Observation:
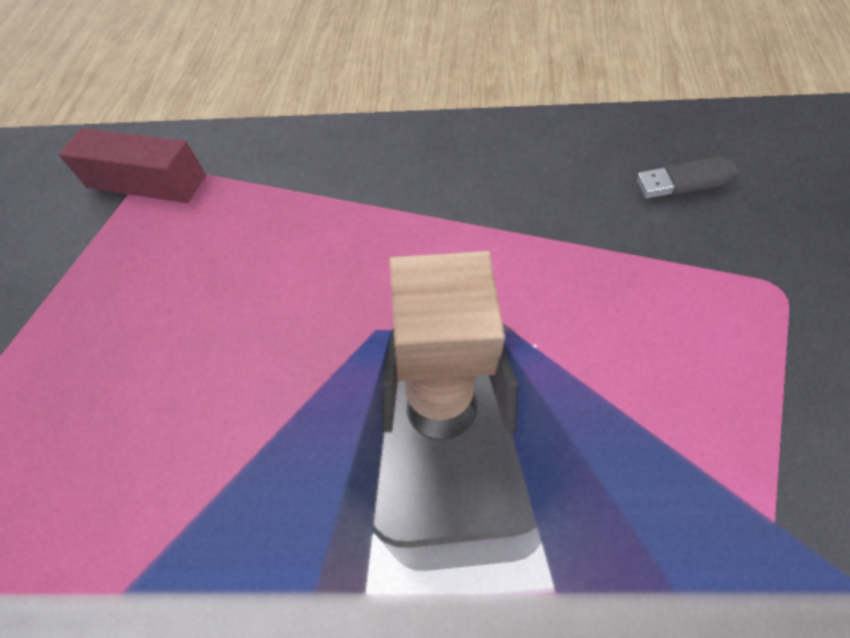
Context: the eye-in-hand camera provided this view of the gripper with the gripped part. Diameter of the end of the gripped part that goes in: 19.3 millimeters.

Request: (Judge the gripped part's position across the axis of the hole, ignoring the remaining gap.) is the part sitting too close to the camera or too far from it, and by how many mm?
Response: too far from the camera, 1.6 mm

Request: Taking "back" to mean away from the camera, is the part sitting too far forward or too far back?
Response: too far back

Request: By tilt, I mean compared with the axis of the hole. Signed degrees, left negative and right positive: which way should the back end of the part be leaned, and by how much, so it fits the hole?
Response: -7°

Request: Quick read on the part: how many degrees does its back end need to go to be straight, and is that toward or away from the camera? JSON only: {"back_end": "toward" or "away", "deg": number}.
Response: {"back_end": "away", "deg": 2}
